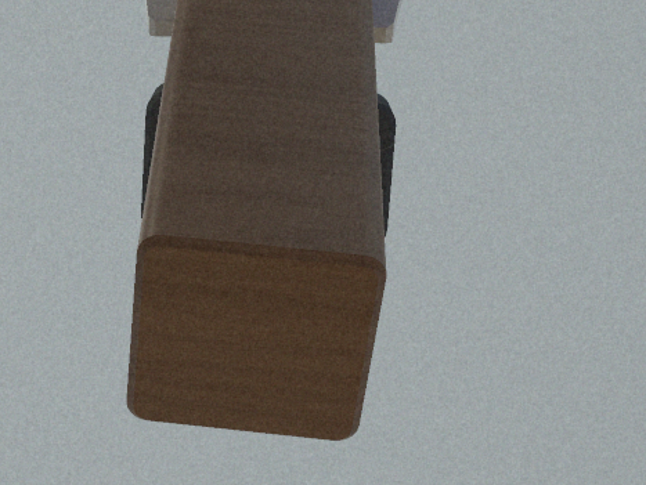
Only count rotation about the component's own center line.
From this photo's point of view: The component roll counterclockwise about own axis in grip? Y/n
no
